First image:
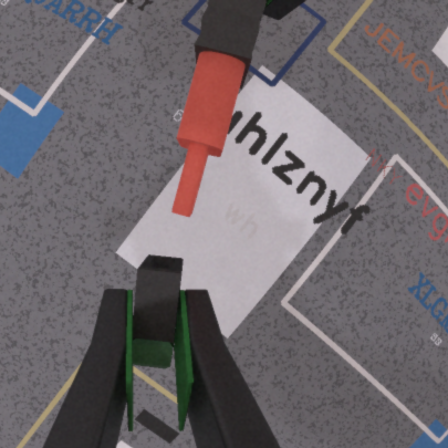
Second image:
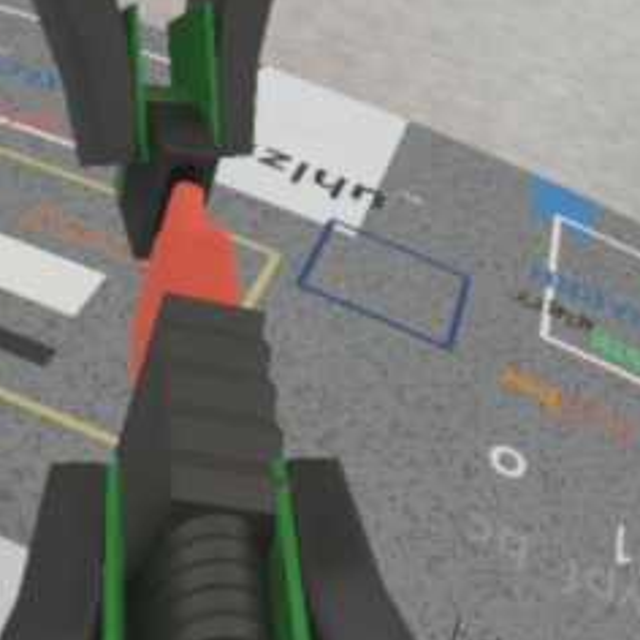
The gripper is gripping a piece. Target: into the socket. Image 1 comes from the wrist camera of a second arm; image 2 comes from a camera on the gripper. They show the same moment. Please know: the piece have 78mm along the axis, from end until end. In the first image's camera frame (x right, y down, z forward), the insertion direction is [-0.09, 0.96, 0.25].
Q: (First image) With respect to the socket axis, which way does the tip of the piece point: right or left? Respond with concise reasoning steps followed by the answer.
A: Tip at x=182, y=213
50 mm back along its center line: x=235, y=15
If it were straight, that would be at x=200, y=10
The difference has a component of 35.5 px right
At about 4.26 px/mm, that's 35.5 / 4.26 = 8.3 mm
Its back end leans asin(8.3 / 50) = 10° that way, so its tip points left
Final answer: left
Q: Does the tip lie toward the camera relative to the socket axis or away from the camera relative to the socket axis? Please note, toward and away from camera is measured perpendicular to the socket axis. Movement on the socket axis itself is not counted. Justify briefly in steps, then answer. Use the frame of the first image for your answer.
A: The first image: tip at x=182, y=213, socket at x=162, y=262
The second image: tip at x=176, y=226, socket at x=176, y=209
Let g be the gap along the axis, d the offset away from the first image's camera, and s the offset to the right in the first image
s ≈ 3.5 mm
In the first image it looks 11.6 mm out along the axis: 0.99 g + 0.16 d = 11.6
In the second image it looks 2.4 mm out along the axis: 0.58 g + 0.73 d - 0.36 s = 2.4
Solving: g = 12.5 mm, d = -4.9 mm
Final answer: toward
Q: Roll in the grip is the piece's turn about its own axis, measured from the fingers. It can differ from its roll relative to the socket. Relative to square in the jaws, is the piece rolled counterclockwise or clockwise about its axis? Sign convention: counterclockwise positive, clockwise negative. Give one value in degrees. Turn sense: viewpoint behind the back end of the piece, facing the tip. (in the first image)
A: -14
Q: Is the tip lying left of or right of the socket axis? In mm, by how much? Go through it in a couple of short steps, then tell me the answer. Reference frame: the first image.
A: Tip at x=182, y=213, socket at x=162, y=262
Gap along the axis ≈ 12.6 mm
Pushed straight in, it lands at x=176, y=267
Its miss has a component of 14.5 px right
Scale that way ≈ 4.17 px/mm
Offset = 14.5 / 4.17 = 3.5 mm
Final answer: right, 3.5 mm
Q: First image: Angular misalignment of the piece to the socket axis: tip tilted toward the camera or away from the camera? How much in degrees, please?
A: away, 1 degree
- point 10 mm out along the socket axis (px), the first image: x=166, y=221
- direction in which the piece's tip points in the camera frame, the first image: [-0.25, 0.93, 0.27]
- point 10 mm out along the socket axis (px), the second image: x=189, y=245
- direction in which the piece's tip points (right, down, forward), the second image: [-0.03, -0.73, 0.69]
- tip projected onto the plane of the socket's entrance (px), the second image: x=161, y=181
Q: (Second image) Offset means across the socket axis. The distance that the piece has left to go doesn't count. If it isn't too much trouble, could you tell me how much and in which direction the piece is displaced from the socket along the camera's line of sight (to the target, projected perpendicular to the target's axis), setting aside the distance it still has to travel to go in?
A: 6.1 mm toward the camera
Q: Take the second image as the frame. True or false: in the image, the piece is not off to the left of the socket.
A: False
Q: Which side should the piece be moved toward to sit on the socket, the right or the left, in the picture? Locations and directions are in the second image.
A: right
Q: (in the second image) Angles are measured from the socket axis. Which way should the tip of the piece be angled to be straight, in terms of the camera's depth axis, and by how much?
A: Toward the camera, 5°
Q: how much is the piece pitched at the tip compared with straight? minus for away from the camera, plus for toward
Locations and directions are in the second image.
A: -5°
